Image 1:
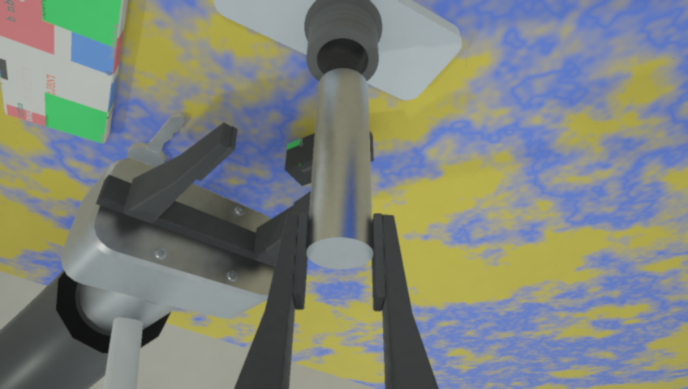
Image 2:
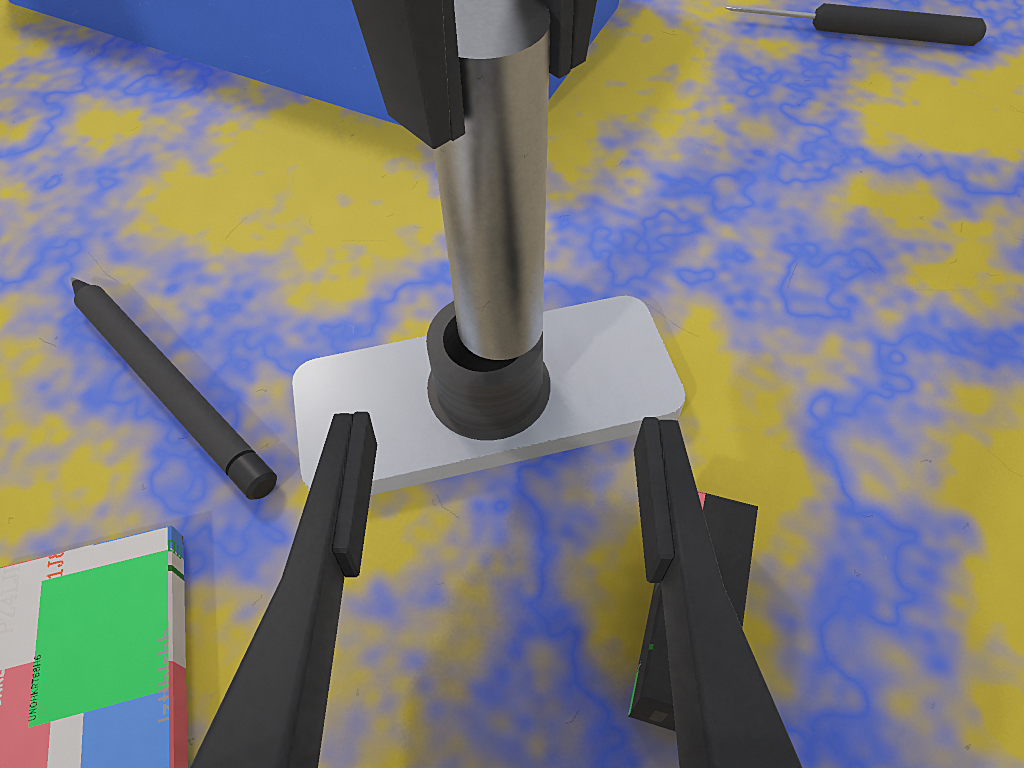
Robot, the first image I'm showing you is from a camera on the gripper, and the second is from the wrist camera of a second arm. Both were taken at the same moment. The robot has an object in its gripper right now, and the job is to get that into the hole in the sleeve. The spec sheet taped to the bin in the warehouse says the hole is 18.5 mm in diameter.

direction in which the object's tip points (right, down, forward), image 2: [0.02, 0.55, 0.83]
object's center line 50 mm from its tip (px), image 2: (489, 119)

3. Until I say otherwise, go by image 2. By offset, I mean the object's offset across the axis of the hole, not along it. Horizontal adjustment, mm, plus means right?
-3 mm
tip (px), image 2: (500, 325)
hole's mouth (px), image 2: (484, 337)
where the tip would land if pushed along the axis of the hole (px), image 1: (343, 72)
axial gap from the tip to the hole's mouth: 9 mm
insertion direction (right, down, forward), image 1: [0.01, -0.81, 0.59]
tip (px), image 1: (343, 88)
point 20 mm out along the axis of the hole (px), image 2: (479, 276)
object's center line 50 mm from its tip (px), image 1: (340, 205)
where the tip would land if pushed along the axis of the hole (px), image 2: (501, 350)

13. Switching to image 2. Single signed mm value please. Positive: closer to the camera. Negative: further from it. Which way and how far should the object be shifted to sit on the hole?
-4
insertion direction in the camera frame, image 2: [0.02, 0.55, 0.83]
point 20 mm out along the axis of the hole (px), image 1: (341, 99)
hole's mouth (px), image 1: (342, 60)
